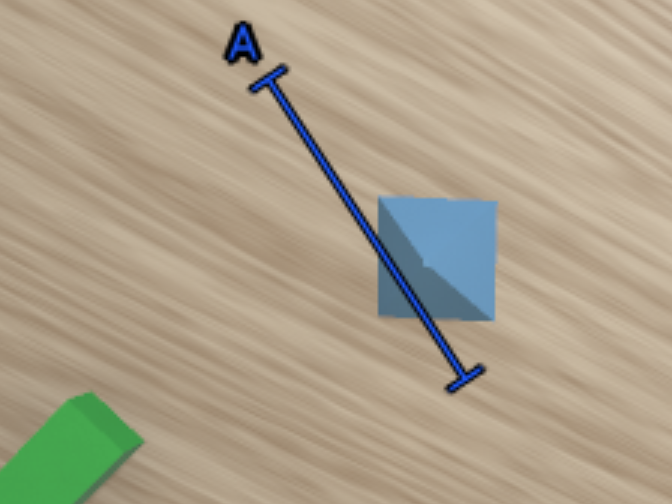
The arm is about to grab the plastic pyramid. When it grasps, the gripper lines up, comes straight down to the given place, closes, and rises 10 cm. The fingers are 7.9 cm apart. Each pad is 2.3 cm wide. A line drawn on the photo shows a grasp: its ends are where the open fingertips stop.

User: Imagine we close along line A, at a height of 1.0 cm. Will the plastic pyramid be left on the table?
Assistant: Yes.
